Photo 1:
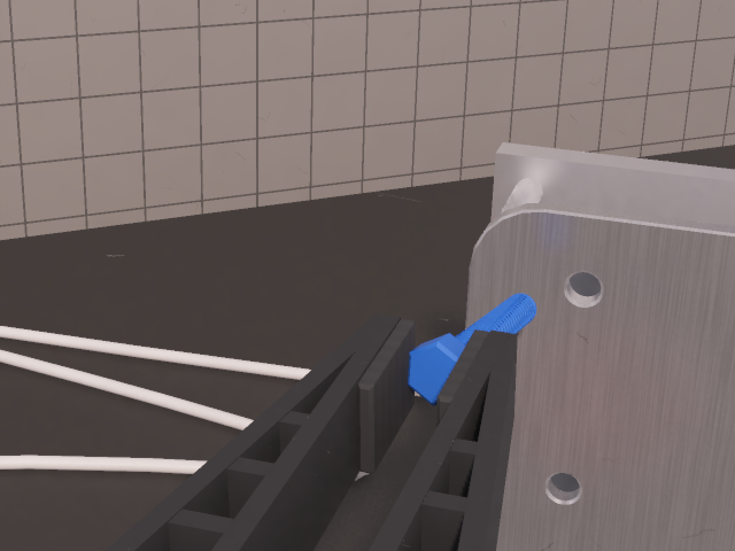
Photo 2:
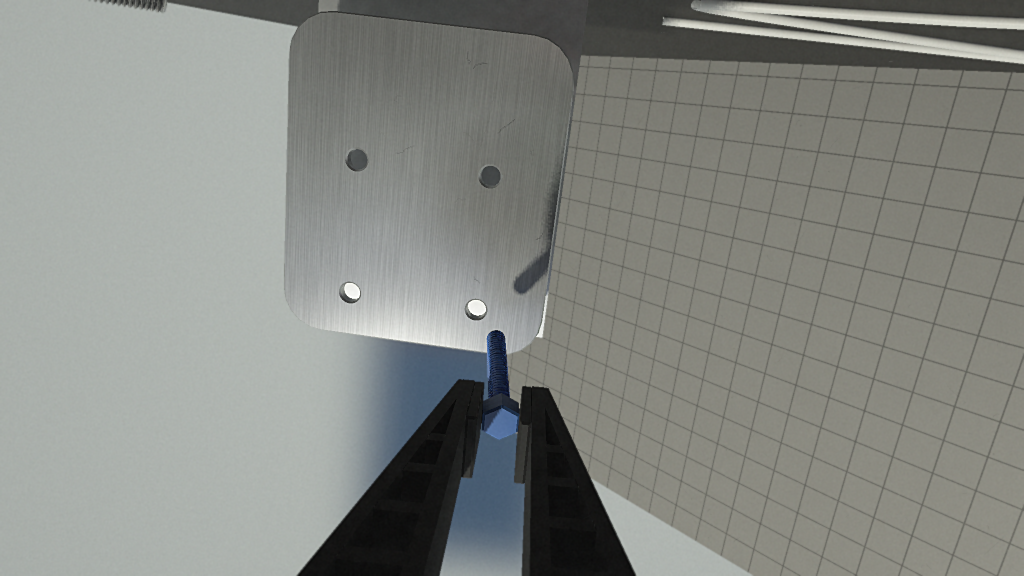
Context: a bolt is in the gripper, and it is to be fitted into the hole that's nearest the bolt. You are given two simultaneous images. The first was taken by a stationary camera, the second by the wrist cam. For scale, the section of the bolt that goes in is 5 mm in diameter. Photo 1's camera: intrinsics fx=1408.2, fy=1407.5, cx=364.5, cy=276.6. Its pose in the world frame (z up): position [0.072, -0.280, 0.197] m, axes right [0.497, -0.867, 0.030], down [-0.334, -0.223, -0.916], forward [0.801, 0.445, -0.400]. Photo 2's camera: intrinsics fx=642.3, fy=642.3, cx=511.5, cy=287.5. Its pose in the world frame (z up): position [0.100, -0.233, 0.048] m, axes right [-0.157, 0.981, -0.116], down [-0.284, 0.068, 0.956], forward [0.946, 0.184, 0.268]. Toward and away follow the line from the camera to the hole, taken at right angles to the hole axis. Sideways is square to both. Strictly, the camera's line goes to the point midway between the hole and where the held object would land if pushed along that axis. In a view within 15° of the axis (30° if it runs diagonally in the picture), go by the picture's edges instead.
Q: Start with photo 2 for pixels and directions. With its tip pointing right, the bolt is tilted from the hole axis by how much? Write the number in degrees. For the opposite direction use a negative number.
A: -10

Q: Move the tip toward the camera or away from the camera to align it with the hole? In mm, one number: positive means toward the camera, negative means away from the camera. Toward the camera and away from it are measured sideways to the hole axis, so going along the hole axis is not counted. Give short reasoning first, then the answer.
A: Photo 2: tip at (495, 337), hole at (476, 309)
Photo 1: tip at (522, 308), hole at (583, 289)
Let g be the gap along the axis, d the offset away from photo 2's camera, and s the offset to the right in photo 2
s ≈ 7.8 mm
In photo 2 it looks 4.6 mm out along the axis: 0.32 g + 0.95 d - 0.06 s = 4.6
In photo 1 it looks 6.0 mm out along the axis: 0.41 g - 0.91 d = 6.0
Solving: g = 15.1 mm, d = 0.2 mm
So: 0.2

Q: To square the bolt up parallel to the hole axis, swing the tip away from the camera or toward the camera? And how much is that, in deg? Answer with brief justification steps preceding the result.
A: Tip at (495, 337)
30 mm back along its center line: (499, 403)
If it were straight, that would be at (482, 383)
The difference has a component of 13.8 px away from the camera
At about 4.18 px/mm, that's 13.8 / 4.18 = 3.3 mm
Its rear end leans asin(3.3 / 30) = 6° that way, so its tip points toward the camera
So: Away, 6 degrees
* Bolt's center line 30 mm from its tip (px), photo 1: (453, 359)
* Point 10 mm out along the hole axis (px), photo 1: (574, 313)
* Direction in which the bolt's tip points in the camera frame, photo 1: [0.41, -0.21, 0.89]
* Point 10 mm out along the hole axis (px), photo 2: (471, 320)
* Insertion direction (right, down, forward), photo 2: [0.08, -0.26, 0.96]
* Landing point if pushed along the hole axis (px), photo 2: (501, 319)
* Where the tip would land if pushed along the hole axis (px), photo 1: (538, 271)
